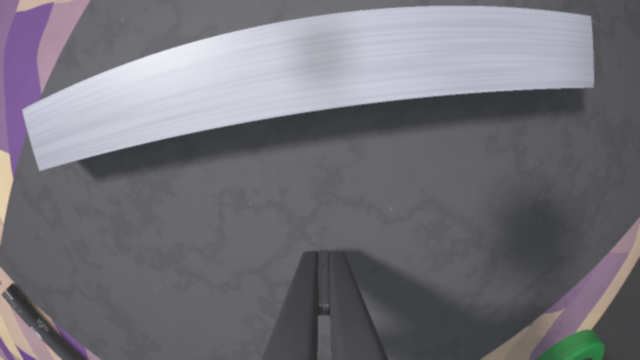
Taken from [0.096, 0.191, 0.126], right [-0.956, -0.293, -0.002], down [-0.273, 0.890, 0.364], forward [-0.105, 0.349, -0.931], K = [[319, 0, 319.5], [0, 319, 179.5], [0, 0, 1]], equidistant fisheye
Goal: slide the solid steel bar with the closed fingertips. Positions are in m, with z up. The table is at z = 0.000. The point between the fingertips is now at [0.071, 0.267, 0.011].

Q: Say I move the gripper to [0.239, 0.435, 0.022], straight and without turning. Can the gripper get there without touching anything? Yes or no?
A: Yes
